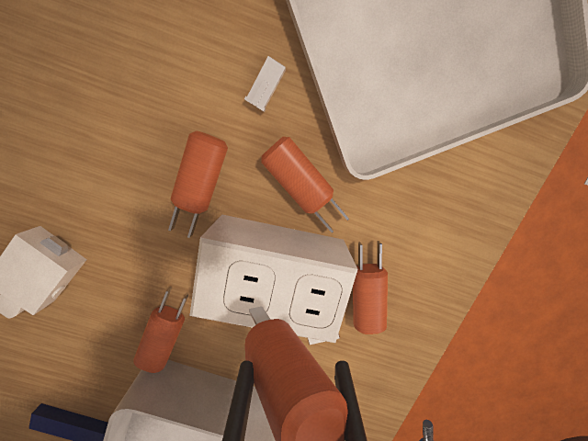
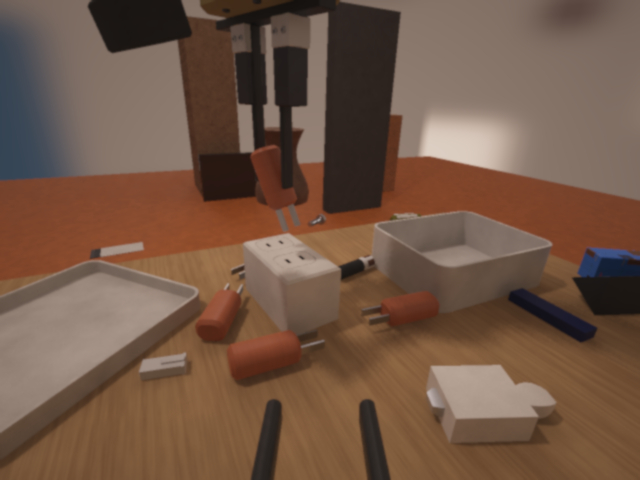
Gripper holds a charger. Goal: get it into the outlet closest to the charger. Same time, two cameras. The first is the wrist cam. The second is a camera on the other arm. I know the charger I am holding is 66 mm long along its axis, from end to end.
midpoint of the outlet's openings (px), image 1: (248, 289)
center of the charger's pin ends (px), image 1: (255, 321)
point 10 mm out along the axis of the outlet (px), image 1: (245, 299)
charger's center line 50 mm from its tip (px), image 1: (297, 397)
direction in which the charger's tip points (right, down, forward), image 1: [-0.38, -0.15, 0.91]
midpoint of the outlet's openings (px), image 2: (294, 259)
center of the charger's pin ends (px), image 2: (291, 228)
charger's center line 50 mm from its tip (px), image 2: (270, 168)
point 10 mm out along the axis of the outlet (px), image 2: (294, 248)
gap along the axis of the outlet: 24.3 mm
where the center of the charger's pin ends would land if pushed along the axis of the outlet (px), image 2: (292, 255)
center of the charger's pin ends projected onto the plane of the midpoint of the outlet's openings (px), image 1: (261, 294)
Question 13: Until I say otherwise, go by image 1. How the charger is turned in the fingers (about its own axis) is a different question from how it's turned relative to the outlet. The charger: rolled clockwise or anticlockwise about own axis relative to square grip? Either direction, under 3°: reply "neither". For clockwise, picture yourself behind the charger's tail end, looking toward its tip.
neither
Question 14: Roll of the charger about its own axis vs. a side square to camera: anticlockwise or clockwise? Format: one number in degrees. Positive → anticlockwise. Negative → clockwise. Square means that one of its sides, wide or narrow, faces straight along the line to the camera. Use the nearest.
-23
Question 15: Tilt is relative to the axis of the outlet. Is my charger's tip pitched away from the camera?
Yes.
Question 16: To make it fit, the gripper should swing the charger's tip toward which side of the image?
Right
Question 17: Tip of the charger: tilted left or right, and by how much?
Left by 20°
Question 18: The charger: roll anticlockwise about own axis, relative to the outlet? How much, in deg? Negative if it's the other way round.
+12
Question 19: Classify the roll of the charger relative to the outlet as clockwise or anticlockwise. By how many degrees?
anticlockwise, 12°
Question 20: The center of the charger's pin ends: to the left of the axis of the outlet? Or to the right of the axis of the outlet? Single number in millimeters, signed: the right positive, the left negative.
+7.4
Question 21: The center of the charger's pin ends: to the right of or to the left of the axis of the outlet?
right
